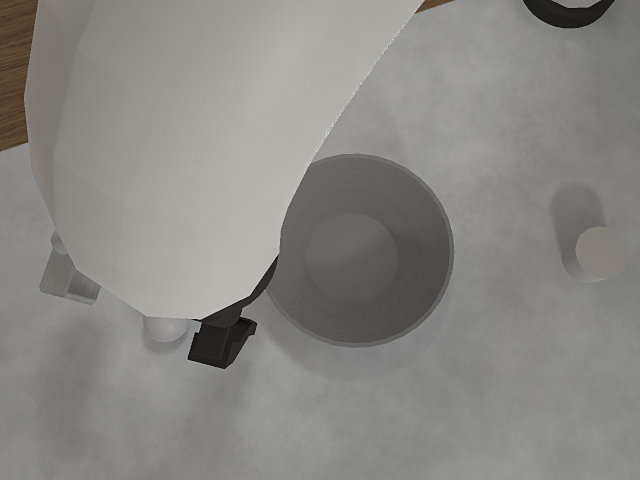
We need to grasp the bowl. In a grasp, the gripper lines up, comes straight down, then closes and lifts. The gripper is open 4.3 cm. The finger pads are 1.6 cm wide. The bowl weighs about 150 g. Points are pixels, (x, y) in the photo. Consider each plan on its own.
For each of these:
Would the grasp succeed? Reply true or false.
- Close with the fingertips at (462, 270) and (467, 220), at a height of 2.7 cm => false
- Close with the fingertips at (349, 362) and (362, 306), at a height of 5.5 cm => false
